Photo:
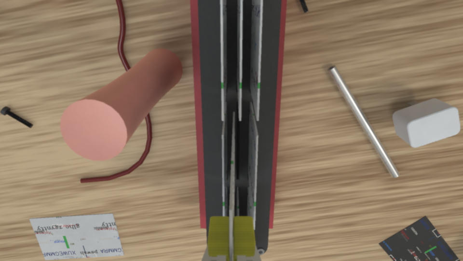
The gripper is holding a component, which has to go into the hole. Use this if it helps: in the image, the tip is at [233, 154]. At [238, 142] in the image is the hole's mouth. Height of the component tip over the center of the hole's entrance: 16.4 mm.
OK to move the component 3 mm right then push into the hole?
No. Tilt the component's tail end 2° toward the camera, pivoting on its tip. Then make that move, and slide it straight in.
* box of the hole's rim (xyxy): [236, 102, 239, 179]
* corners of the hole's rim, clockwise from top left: [236, 102], [239, 102], [239, 179], [236, 179]
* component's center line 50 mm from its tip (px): [232, 207]
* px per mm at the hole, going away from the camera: 1.4
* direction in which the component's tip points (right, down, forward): [0.02, -0.41, 0.91]
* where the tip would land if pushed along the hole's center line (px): [233, 142]
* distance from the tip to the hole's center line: 3 mm
